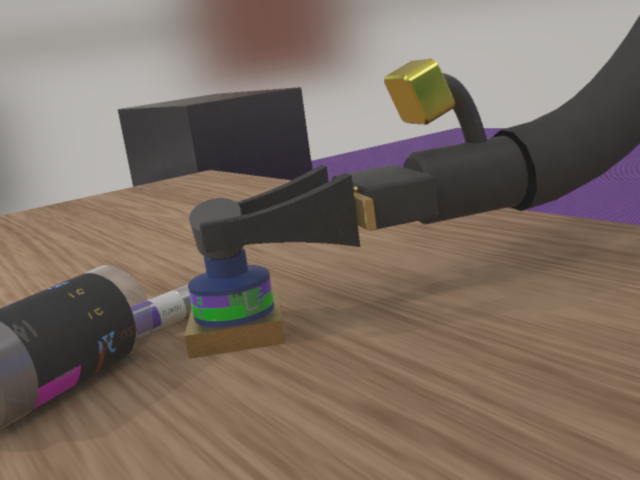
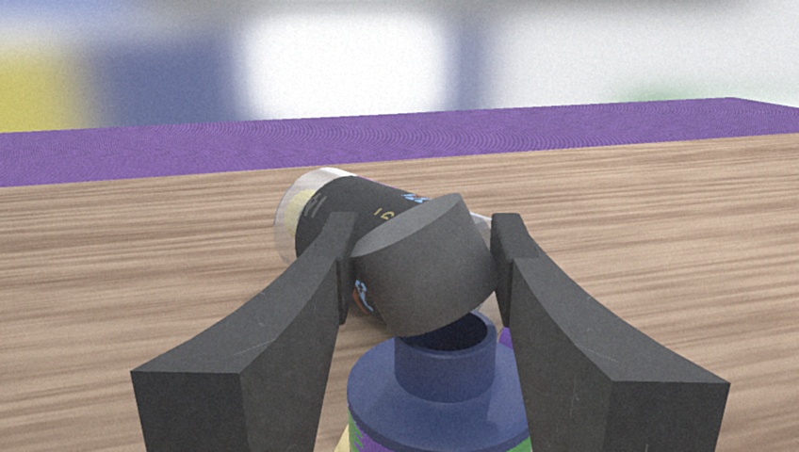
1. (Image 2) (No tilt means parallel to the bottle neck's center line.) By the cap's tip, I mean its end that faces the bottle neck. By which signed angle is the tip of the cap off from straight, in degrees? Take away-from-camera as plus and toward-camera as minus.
-6.2°

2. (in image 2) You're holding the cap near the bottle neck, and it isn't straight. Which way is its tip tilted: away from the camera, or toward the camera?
toward

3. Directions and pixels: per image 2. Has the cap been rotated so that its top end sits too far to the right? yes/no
no
